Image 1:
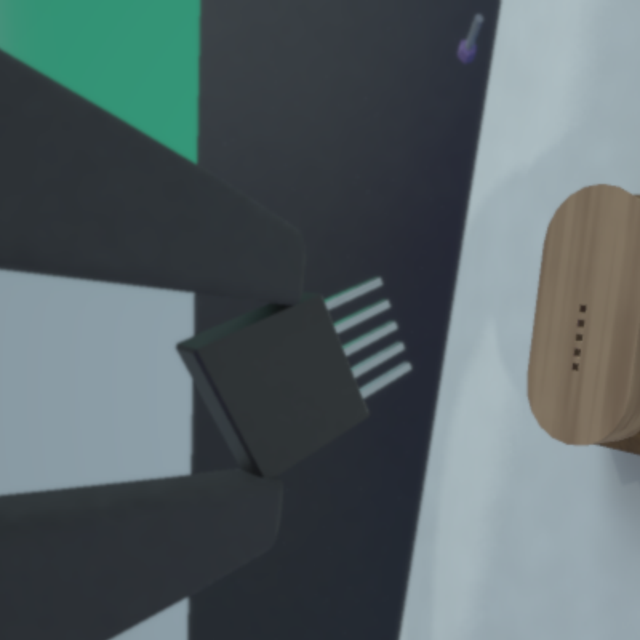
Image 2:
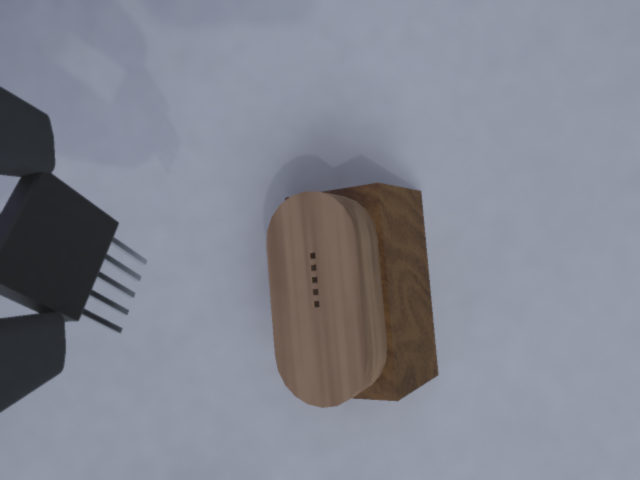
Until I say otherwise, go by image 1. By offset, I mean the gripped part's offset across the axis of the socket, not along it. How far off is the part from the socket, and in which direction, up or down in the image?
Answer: 1.1 mm down
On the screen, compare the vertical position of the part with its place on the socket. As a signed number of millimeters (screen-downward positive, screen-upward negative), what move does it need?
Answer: -1.1 mm
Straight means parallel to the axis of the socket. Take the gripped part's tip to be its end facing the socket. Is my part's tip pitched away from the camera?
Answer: No.
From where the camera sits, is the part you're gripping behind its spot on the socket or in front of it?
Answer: In front
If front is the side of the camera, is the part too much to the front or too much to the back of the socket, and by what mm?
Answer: Too much to the front, 4.3 mm.
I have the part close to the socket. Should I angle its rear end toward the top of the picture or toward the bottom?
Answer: Top
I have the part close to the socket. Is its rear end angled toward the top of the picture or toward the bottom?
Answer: Bottom
